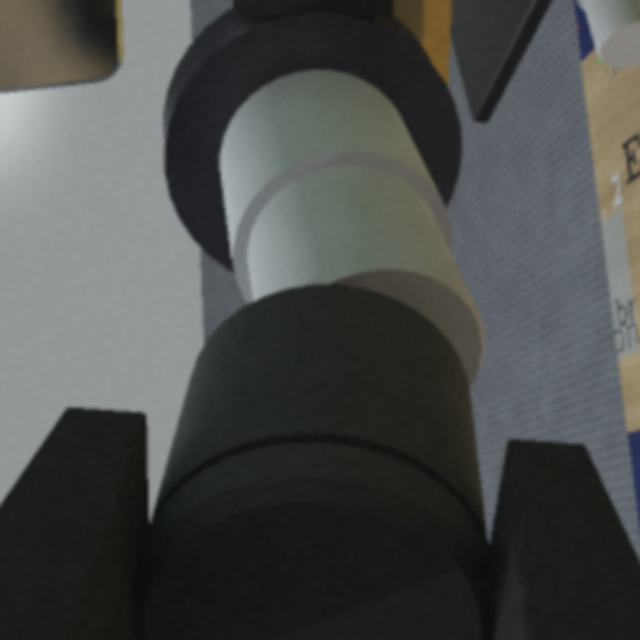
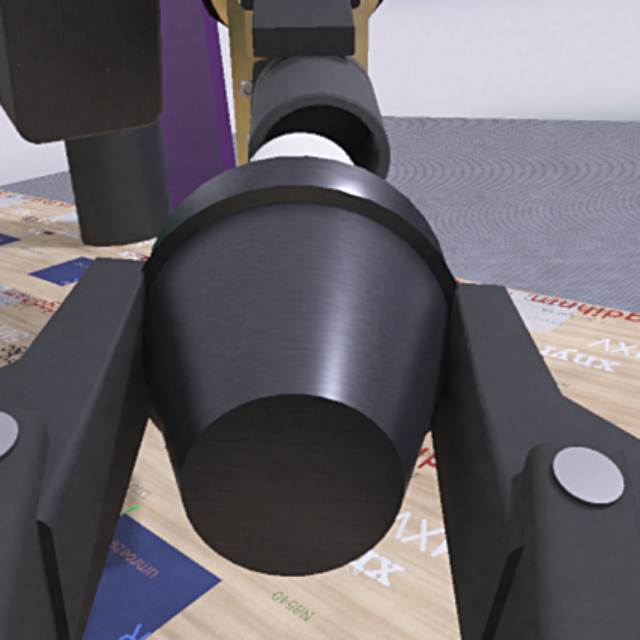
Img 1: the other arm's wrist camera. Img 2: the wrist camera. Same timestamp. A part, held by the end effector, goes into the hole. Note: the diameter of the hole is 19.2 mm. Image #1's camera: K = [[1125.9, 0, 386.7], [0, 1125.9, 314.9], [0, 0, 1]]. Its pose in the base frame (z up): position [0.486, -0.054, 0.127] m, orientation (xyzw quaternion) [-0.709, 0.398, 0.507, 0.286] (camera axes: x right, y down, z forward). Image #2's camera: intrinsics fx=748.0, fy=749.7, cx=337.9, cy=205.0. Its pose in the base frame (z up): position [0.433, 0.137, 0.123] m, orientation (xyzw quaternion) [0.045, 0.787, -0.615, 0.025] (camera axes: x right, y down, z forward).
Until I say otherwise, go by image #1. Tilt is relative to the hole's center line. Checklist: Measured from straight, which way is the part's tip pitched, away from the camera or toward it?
The tip is pitched 1.9° away from the camera.

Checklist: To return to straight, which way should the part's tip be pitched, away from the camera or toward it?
The tip should be pitched 1.9° toward the camera.

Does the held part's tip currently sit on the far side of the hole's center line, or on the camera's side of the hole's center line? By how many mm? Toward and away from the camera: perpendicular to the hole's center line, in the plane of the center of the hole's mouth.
3.0 mm to the camera's side

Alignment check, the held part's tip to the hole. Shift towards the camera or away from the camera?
Away

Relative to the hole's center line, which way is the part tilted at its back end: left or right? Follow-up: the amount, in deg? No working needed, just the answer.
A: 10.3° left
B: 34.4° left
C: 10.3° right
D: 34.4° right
A

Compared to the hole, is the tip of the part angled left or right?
Right.

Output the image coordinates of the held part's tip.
x=377, y=362

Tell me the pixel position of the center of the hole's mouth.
x=330, y=405

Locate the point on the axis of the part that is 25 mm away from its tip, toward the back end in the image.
x=335, y=223

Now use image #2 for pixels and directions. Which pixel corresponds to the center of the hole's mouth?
x=319, y=161

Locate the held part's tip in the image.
x=301, y=188

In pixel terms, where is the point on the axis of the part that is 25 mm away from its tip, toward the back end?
x=299, y=249

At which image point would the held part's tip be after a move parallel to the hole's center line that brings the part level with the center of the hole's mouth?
x=300, y=181

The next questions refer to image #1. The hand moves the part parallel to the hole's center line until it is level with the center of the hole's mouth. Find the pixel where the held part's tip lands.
x=377, y=376

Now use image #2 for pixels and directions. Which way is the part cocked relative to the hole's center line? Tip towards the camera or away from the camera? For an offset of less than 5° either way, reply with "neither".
Away

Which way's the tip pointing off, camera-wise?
Away from the camera.
